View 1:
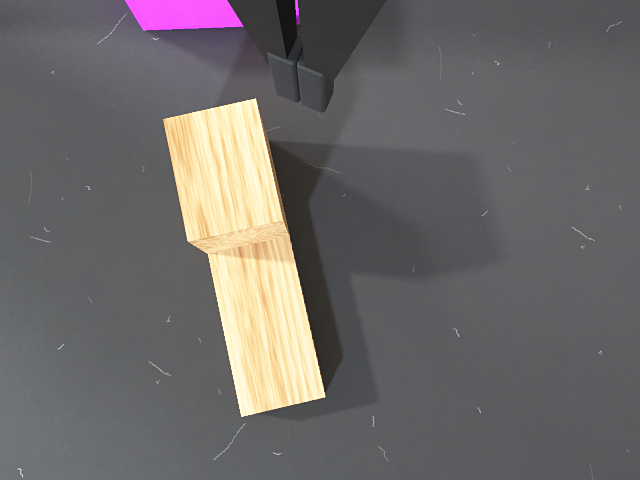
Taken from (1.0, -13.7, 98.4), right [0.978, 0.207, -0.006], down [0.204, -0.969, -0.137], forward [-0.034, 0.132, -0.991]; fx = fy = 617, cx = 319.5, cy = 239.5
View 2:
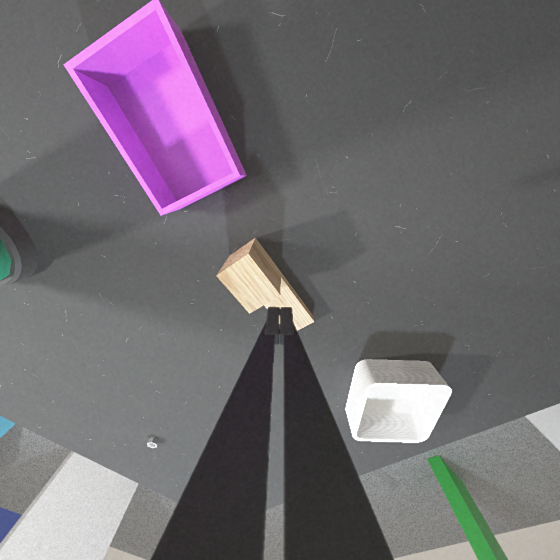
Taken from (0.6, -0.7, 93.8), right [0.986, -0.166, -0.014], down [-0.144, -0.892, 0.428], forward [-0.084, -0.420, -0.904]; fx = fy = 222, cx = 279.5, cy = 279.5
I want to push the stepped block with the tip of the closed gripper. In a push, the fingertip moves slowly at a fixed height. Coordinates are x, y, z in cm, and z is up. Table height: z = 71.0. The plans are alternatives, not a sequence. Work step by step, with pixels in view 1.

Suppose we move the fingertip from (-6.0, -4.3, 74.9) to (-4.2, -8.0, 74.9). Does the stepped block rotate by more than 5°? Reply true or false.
Center of mass: (242, 224)
Path: (202, 57) to (223, 155)
The line of the push goes through the center of mass.
That leaves almost no lever to turn it.
Answer: false

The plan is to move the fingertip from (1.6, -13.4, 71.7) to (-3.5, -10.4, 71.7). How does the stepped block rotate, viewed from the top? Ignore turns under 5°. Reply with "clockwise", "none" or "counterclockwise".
Center of mass: (242, 224)
Path: (338, 322) to (238, 230)
Looking along the push, its line passes 0.3 cm left of the center of mass.
The fingertip meets that side 55° from head-on, so it slides along it, and the force ends up left of the center of mass.
That turns it clockwise.
Answer: clockwise
